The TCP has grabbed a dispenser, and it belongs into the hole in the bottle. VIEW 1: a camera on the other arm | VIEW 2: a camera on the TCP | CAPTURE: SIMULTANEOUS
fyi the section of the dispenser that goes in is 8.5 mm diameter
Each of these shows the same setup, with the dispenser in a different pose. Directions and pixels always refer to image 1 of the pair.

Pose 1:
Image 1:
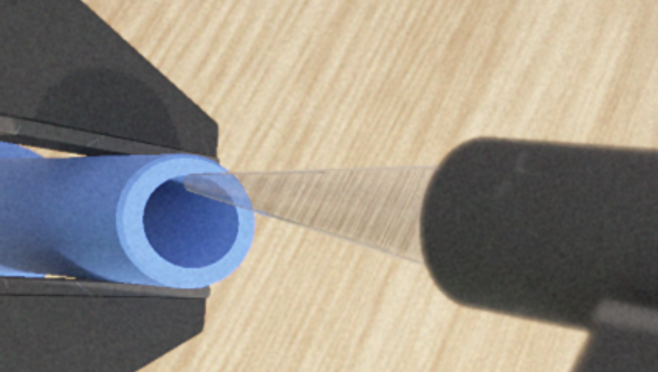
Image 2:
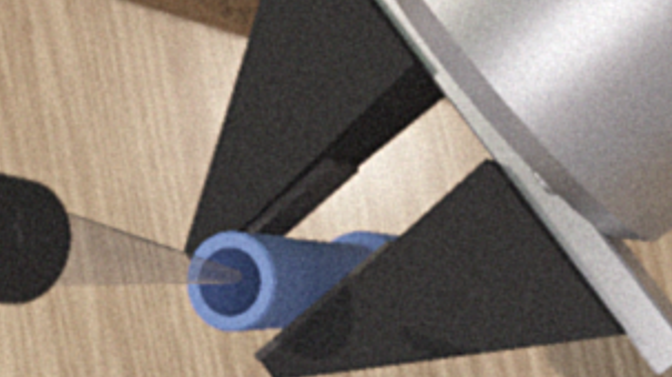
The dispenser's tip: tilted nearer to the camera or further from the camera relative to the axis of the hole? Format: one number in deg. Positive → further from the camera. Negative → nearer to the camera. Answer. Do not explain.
+2

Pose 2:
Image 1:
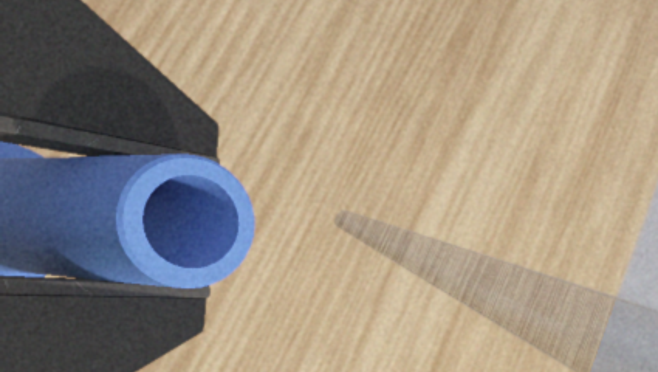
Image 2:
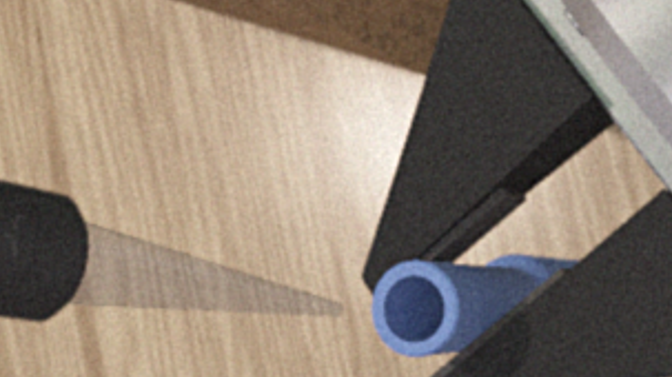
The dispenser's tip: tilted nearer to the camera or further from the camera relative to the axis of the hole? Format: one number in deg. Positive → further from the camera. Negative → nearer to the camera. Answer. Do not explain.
-8

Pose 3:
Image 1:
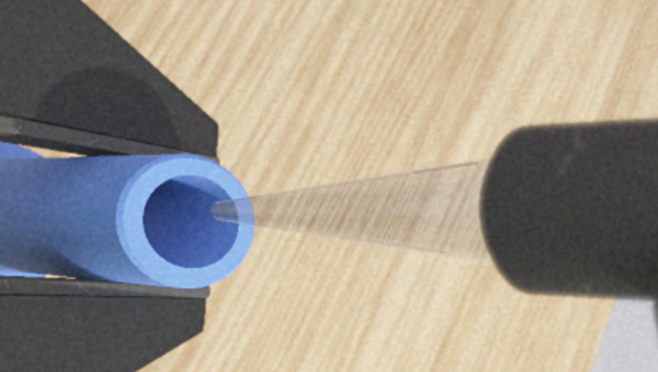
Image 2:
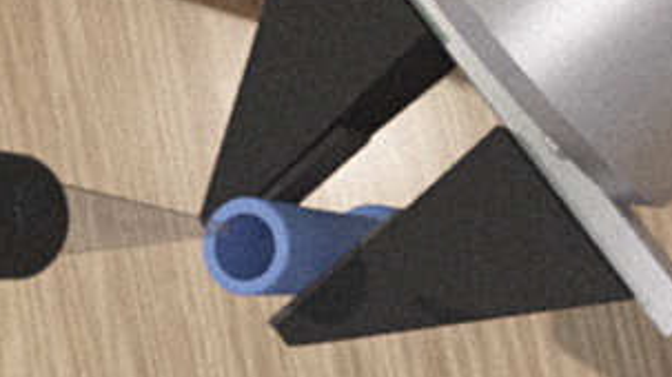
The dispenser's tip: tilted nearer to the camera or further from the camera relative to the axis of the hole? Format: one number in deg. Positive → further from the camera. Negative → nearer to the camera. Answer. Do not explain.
-1
